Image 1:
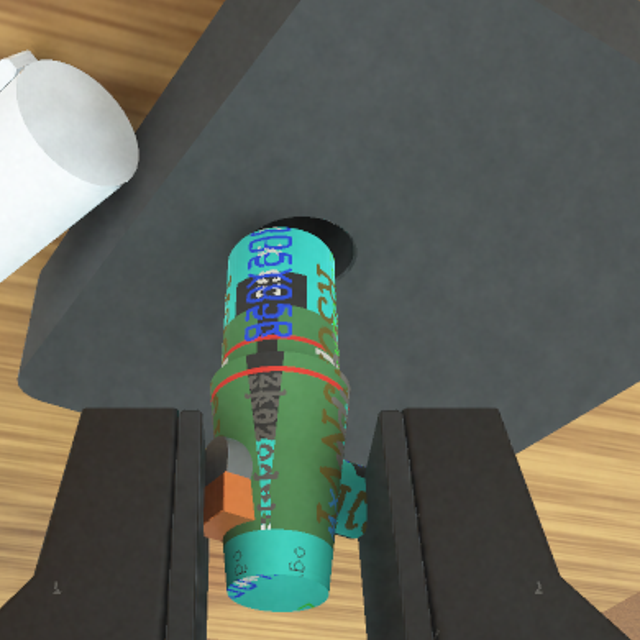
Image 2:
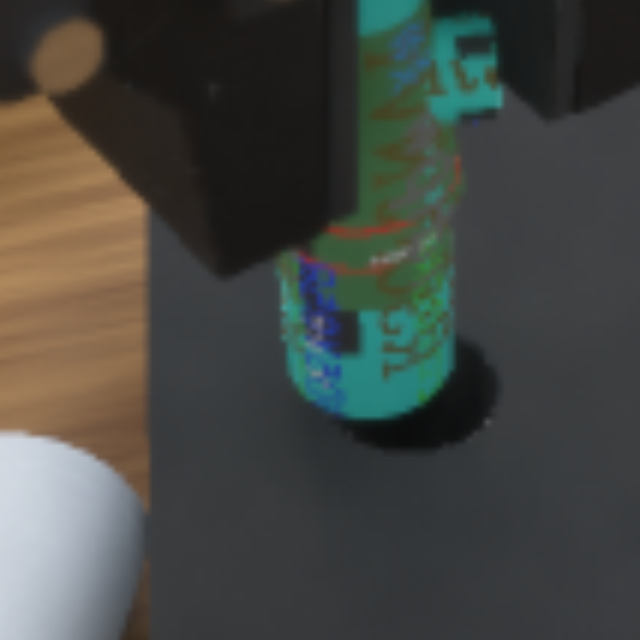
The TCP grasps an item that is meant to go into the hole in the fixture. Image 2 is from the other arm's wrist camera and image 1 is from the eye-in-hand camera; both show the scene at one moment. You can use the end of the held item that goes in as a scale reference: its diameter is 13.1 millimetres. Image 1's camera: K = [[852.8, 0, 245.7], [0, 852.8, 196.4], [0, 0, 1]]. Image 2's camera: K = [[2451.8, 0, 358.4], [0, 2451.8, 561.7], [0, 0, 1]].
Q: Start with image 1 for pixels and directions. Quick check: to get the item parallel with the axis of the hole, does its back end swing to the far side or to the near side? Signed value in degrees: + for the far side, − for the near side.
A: 0

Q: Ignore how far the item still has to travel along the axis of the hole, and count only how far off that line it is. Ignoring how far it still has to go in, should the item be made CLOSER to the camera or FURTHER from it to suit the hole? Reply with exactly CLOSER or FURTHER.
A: FURTHER

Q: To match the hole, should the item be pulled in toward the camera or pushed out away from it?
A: Pushed out

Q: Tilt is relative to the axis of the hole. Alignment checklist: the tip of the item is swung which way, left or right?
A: right

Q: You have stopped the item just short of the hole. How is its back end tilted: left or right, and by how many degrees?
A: Left, 3°
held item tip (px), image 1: (281, 261)
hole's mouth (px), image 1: (298, 256)
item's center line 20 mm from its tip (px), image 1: (279, 403)
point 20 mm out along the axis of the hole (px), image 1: (308, 393)
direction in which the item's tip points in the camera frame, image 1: [0.04, -0.71, 0.70]
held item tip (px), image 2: (370, 361)
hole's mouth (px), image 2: (409, 386)
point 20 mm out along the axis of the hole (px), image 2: (411, 192)
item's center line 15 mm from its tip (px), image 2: (362, 219)
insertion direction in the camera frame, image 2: [0.01, 0.66, 0.75]
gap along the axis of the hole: 2.5 mm
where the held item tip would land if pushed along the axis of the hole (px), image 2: (370, 384)
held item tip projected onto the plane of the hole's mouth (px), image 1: (280, 246)

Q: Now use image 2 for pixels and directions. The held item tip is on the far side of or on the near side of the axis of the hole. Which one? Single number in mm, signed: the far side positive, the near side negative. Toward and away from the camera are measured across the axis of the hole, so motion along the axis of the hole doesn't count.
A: 0.2
